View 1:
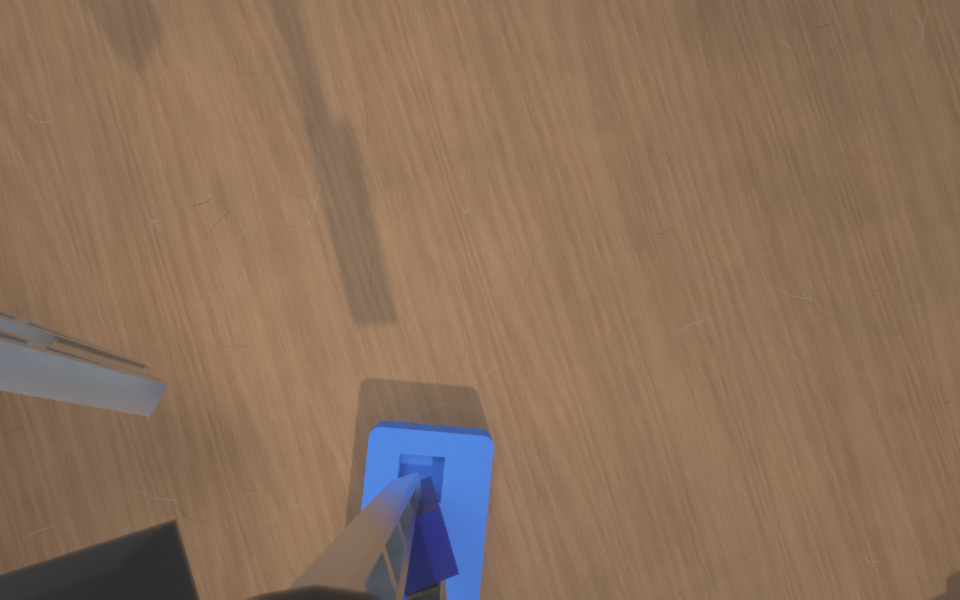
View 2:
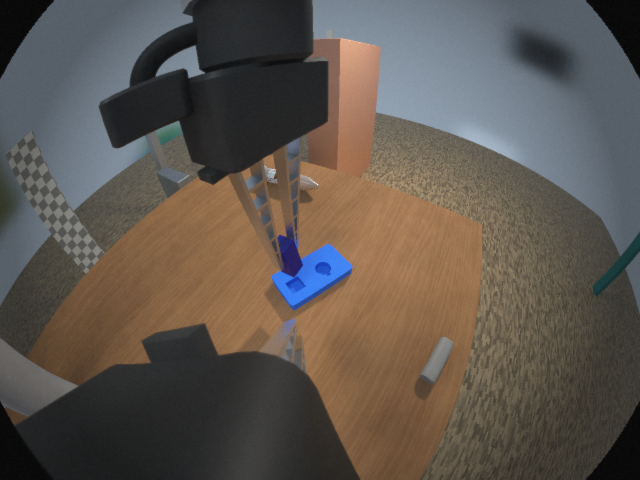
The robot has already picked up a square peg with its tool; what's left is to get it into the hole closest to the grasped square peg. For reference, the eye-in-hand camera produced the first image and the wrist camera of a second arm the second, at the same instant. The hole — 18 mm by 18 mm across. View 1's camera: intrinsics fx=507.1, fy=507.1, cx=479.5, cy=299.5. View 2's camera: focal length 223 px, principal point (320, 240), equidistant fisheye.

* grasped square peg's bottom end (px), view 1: (413, 510)
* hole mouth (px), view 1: (420, 477)
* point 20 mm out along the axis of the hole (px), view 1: (416, 495)
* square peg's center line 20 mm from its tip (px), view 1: (415, 528)
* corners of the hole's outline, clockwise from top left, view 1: (400, 453), (444, 457), (440, 502), (395, 498)
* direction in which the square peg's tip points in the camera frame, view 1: [-0.15, 0.13, 0.98]
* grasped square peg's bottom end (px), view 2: (292, 268)
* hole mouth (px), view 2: (295, 284)
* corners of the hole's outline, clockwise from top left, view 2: (285, 283), (297, 276), (305, 286), (293, 294)
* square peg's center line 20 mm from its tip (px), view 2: (287, 257)
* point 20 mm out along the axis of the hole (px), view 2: (293, 275)
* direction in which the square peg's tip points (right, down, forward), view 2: [0.16, 0.67, 0.73]
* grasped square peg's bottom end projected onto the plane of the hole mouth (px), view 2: (295, 284)
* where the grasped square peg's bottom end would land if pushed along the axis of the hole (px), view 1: (420, 477)

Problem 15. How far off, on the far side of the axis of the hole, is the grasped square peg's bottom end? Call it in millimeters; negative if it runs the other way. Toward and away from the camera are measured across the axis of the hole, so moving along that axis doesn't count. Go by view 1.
-0.1

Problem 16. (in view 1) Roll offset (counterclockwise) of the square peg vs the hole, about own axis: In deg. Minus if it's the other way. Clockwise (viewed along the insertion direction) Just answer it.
+23

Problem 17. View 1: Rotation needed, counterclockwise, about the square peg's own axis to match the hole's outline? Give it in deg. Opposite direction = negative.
-23

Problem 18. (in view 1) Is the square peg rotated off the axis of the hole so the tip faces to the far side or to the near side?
far side

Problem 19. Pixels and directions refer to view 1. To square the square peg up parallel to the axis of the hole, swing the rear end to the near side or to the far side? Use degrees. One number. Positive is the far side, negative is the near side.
+7

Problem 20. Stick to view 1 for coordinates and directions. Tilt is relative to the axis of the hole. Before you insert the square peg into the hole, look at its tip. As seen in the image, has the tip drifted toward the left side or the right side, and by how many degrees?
The left side, 4 degrees

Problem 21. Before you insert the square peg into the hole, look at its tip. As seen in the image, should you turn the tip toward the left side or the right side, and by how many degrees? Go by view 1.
The right side, 4 degrees
